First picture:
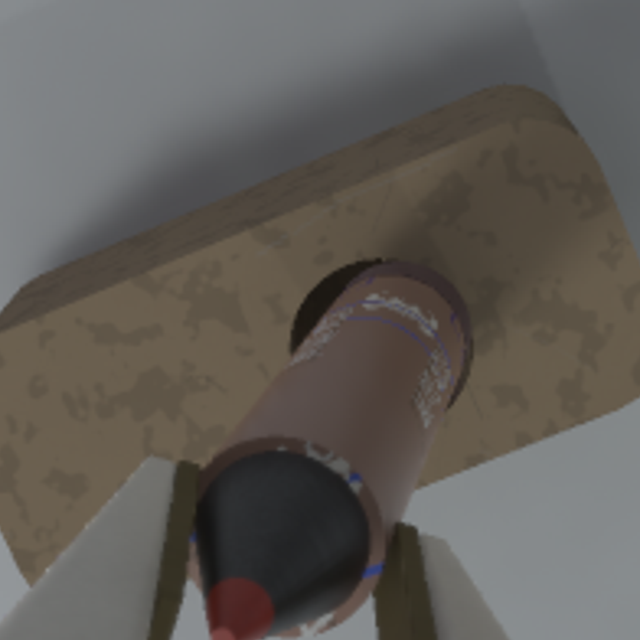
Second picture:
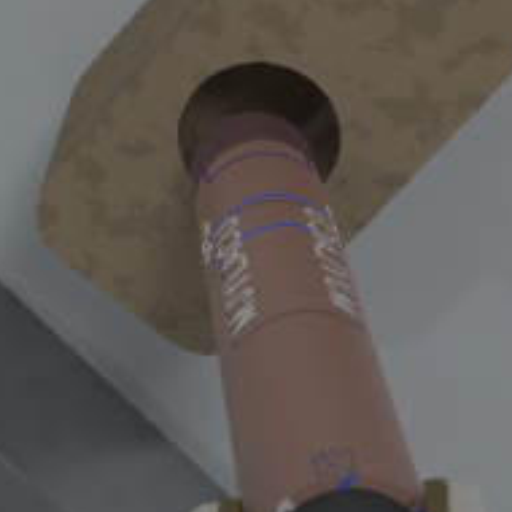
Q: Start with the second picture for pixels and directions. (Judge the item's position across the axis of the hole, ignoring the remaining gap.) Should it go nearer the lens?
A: Yes

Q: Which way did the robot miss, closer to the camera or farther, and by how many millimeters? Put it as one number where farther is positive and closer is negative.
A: +3.8 mm

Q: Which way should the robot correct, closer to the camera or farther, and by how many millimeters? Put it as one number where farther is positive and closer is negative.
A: -3.8 mm

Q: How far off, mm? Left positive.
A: 0.8 mm

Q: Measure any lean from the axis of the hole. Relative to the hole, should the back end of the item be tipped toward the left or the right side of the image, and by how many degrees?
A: Toward the left side, 8 degrees

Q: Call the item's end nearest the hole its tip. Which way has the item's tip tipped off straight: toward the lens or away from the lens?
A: Away from the lens, by 2°.

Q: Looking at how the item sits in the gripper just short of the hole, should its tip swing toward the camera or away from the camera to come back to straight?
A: Its tip should swing 2° toward the camera.
